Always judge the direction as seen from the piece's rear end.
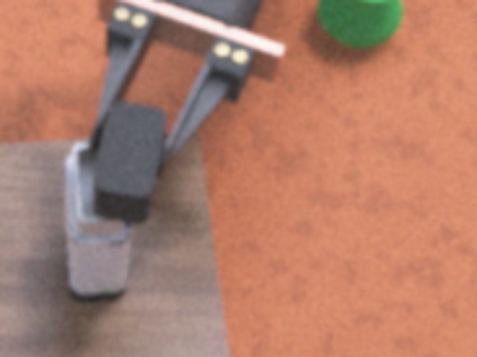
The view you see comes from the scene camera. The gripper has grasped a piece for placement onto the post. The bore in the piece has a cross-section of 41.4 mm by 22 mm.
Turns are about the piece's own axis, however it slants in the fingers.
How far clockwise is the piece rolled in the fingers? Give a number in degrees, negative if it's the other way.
-12
